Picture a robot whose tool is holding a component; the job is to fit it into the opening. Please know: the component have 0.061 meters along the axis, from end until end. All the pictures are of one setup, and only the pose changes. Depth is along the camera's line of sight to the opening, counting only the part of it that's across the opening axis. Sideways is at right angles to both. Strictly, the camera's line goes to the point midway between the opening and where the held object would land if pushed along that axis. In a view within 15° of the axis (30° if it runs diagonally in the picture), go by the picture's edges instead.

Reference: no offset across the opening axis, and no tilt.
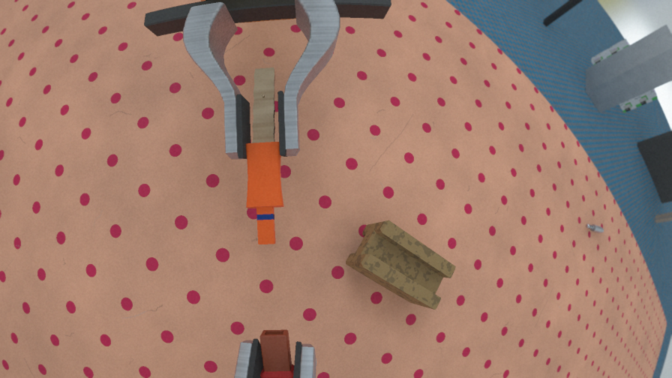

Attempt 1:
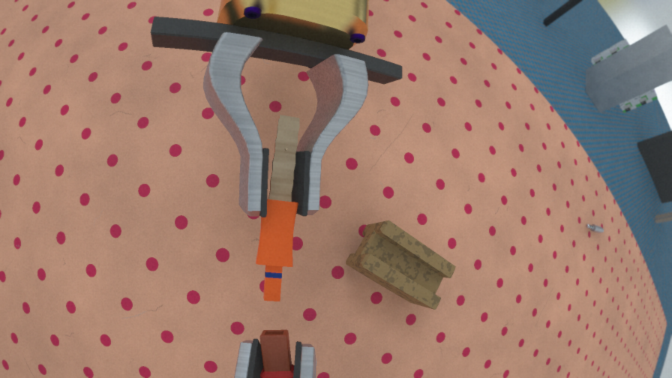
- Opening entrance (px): [274, 332]
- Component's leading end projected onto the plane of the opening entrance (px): [274, 331]
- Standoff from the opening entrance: 1.08 cm

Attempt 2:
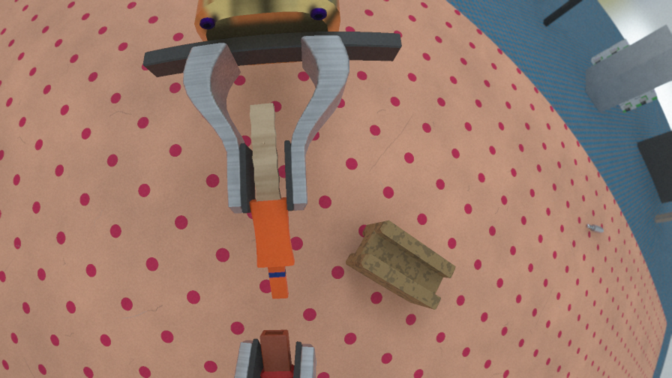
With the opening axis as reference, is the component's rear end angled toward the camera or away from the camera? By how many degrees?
Toward, 14 degrees
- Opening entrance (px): [274, 332]
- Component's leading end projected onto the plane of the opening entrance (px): [283, 329]
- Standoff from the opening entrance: 1.15 cm

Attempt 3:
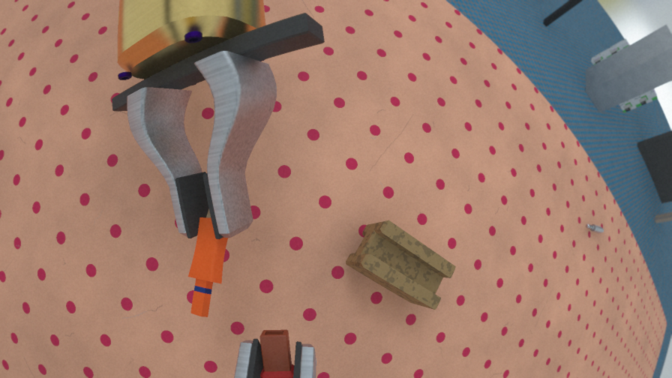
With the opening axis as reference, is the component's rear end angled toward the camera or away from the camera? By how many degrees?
Away, 9 degrees
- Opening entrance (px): [274, 332]
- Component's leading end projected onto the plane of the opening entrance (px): [201, 334]
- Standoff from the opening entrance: 0.66 cm

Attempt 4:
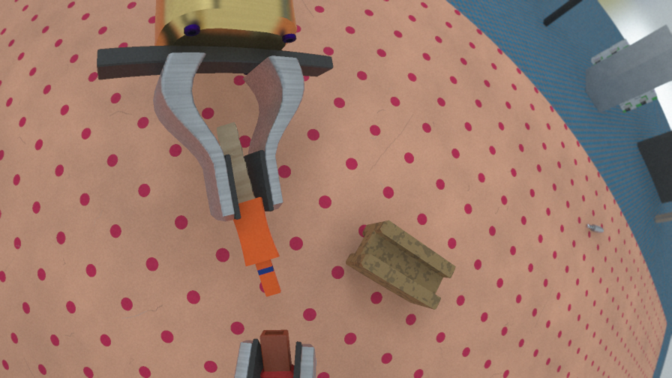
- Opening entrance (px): [274, 332]
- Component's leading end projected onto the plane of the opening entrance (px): [276, 327]
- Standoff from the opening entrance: 1.20 cm

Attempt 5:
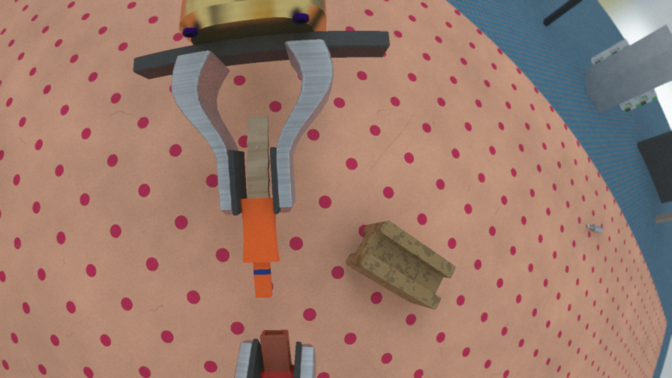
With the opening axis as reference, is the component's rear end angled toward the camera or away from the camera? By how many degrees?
0 degrees
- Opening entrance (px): [274, 332]
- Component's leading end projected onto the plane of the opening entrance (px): [267, 330]
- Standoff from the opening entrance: 1.17 cm

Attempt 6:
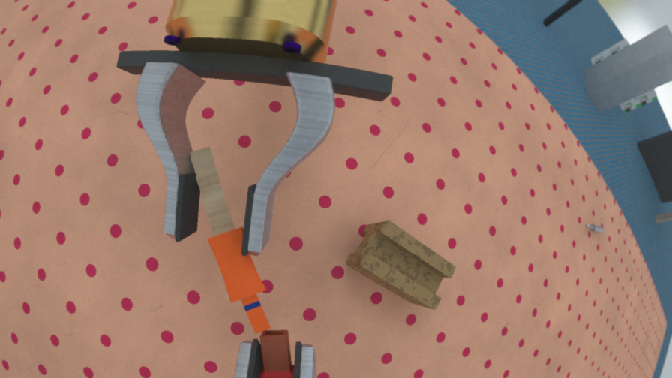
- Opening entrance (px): [274, 332]
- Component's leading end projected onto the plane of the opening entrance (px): [263, 336]
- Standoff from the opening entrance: 0.22 cm

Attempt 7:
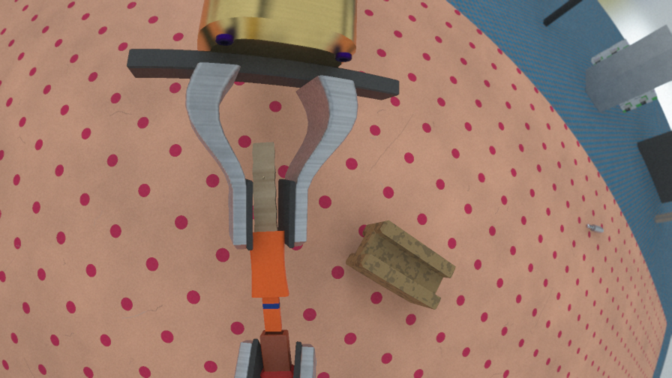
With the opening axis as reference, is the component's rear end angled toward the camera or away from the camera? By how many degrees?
0 degrees
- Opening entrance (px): [274, 332]
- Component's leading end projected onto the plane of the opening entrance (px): [274, 332]
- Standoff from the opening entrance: 0.09 cm
